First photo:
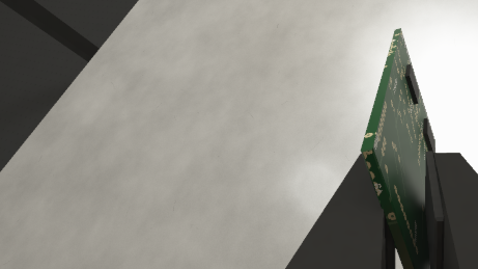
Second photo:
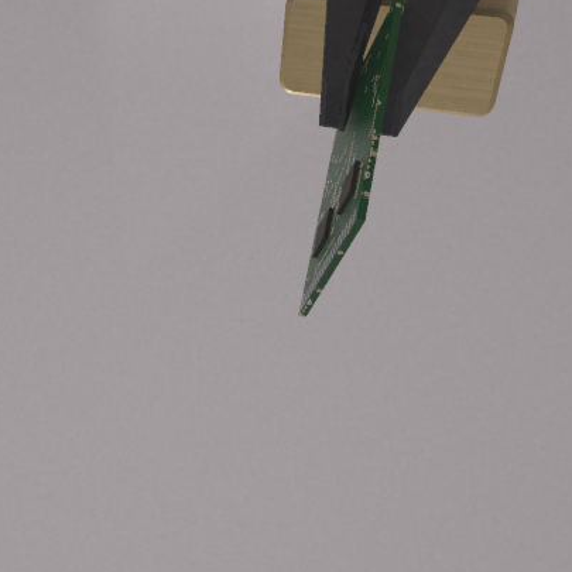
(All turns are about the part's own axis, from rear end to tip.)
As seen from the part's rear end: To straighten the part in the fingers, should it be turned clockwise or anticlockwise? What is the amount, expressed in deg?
16° clockwise
